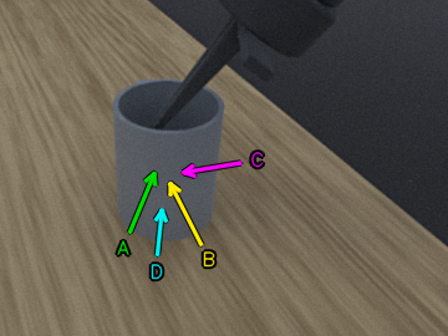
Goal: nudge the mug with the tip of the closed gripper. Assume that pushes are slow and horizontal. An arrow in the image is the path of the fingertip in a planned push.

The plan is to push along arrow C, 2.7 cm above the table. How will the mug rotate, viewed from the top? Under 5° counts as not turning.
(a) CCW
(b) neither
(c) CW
b
